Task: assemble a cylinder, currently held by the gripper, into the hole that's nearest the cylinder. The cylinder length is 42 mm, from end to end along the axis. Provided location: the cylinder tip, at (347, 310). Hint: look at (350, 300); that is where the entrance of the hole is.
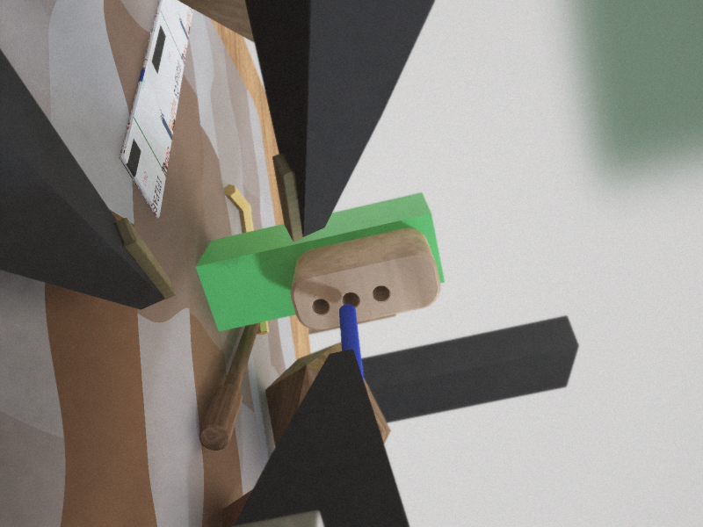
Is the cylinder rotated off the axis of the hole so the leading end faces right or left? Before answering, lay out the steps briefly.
Leading end at (347, 310)
10 mm back along its center line: (349, 330)
If it were straight, that would be at (347, 327)
The difference has a component of 1.7 px right
At about 3.72 px/mm, that's 1.7 / 3.72 = 0.5 mm
Its rear end leans asin(0.5 / 10) = 3° that way, so its leading end points left
Answer: left
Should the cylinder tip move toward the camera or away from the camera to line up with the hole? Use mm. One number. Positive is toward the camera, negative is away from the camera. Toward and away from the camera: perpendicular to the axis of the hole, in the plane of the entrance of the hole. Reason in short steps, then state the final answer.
Leading end at (347, 310), hole at (350, 300)
Gap along the axis ≈ 6.1 mm
Pushed straight in, it lands at (347, 301)
Its miss has a component of 0.7 px away from the camera
Scale that way ≈ 3.09 px/mm
Offset = 0.7 / 3.09 = 0.2 mm
Answer: +0.2
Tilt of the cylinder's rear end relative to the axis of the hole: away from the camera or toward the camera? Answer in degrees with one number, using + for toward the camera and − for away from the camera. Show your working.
If it were straight, the cylinder would be seen about 26° from end-on
It's seen about 32° from end-on
Its rear end leans 32 - 26 = 6° away from the camera, so its leading end points toward the camera
Answer: -6
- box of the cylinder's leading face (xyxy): [339, 303, 355, 317]
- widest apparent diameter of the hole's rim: 17 px
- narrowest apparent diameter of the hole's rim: 15 px
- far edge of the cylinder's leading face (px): (347, 317)
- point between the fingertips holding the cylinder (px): (351, 385)
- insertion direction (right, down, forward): [-0.01, -0.37, 0.93]
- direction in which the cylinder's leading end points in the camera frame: [-0.06, -0.47, 0.88]
